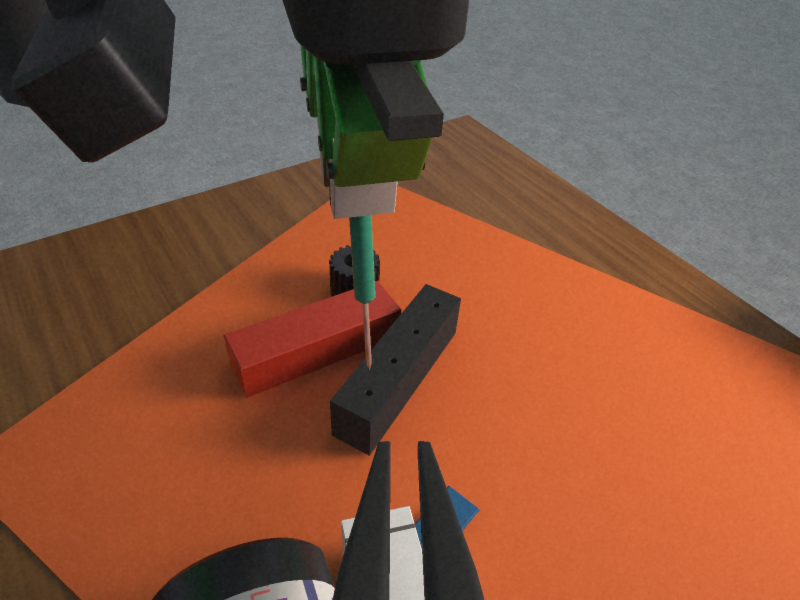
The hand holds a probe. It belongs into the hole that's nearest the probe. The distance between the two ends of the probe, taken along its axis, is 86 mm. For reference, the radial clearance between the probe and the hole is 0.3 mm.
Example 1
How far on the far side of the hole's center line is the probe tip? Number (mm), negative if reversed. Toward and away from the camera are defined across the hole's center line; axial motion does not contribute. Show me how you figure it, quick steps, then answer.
Bottom at (369, 369), hole at (368, 392)
Gap along the axis ≈ 14.6 mm
Pushed straight in, it lands at (368, 392)
Its miss has a component of 0.3 px farther from the camera
Scale that way ≈ 1.96 px/mm
Offset = 0.3 / 1.96 = 0.2 mm
=> 0.2

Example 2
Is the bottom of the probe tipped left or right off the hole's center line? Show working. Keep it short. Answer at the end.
Bottom at (369, 369)
50 mm back along its center line: (362, 252)
If it were straight, that would be at (371, 274)
The difference has a component of 9.4 px left
At about 2.89 px/mm, that's 9.4 / 2.89 = 3.3 mm
Its rear end leans asin(3.3 / 50) = 4° that way, so its bottom points right
=> right

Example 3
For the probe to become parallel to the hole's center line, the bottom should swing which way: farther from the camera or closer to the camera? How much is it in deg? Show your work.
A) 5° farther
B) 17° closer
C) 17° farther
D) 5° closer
If it were straight, the probe would be seen about 39° from end-on
It's seen about 56° from end-on
Its rear end leans 56 - 39 = 17° farther from the camera, so its bottom points closer to the camera
=> C
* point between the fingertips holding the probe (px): (356, 193)
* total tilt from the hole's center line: 17°
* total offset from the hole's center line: 0.1 mm
